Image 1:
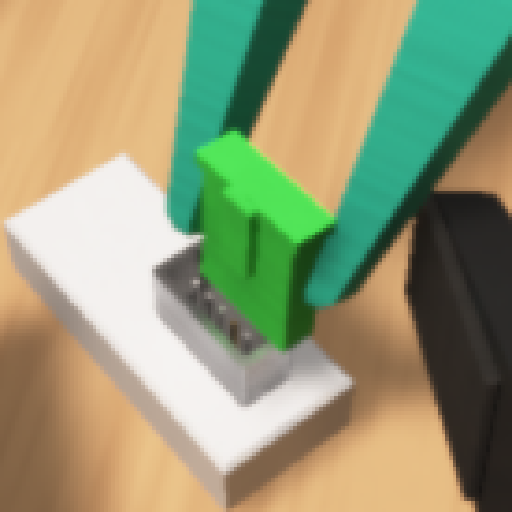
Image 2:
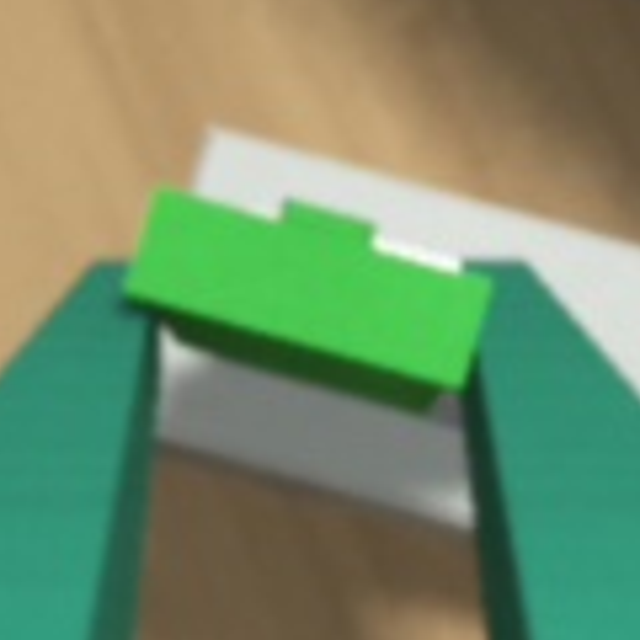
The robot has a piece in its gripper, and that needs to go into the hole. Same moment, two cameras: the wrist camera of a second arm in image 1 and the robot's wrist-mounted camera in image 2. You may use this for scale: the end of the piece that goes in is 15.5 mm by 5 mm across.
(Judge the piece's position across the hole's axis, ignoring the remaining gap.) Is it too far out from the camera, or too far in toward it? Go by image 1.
Too far in toward the camera, 0.7 mm.
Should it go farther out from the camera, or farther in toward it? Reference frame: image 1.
Farther out from the camera, 0.7 mm.
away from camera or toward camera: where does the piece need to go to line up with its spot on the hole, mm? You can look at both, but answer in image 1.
away from camera, 0.7 mm
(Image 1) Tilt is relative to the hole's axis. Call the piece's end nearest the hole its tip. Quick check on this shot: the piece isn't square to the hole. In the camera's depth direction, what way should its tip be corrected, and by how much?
Away from the camera, 4°
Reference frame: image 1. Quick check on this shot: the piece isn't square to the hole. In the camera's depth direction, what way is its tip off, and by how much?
Toward the camera, 4°
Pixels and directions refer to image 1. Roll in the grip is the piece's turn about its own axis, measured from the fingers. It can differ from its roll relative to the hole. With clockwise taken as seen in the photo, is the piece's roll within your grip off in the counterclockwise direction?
No
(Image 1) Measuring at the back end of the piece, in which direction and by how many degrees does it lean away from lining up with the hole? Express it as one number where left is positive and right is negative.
-2°
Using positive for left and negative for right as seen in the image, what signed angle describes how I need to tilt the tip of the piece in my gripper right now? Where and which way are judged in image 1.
-2°
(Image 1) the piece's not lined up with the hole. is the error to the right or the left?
to the right
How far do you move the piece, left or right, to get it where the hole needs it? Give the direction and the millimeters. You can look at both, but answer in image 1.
4.1 mm left
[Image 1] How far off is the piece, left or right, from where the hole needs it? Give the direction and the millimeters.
4.1 mm right
